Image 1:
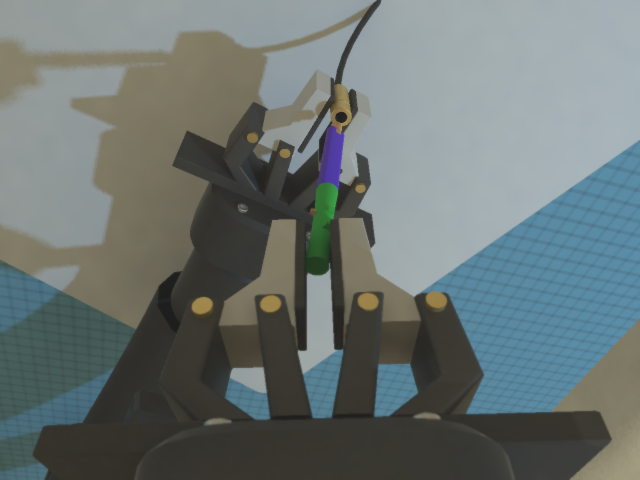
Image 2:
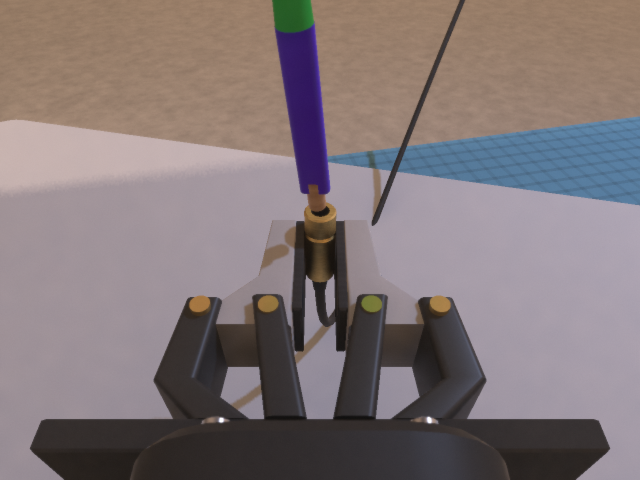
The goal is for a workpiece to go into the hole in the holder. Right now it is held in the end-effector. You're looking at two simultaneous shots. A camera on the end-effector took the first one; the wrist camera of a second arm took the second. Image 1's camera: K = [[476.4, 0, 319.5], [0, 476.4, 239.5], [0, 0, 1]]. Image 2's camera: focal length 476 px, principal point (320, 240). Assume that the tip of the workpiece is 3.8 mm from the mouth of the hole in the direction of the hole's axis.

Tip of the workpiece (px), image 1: (336, 126)
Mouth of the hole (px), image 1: (341, 117)
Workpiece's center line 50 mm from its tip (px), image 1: (325, 202)
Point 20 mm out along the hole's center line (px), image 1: (344, 142)
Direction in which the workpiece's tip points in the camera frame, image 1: [0.09, -0.65, 0.75]
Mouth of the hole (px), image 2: (320, 210)
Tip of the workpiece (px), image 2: (317, 205)
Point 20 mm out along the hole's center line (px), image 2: (320, 142)
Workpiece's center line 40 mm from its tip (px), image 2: (297, 47)
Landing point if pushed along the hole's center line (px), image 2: (317, 217)
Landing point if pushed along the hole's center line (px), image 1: (336, 122)
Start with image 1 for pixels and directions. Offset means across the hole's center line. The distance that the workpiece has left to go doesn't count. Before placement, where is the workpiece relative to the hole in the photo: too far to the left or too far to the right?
It's too far to the left.
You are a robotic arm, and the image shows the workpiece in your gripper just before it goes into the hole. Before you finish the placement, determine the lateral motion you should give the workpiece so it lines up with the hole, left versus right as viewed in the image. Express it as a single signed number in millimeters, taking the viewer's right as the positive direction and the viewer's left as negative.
+2 mm
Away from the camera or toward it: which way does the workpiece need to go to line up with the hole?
toward
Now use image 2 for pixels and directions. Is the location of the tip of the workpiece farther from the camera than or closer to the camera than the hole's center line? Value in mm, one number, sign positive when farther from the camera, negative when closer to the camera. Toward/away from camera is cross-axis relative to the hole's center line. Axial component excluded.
-3
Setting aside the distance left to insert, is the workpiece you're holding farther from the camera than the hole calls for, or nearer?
Nearer
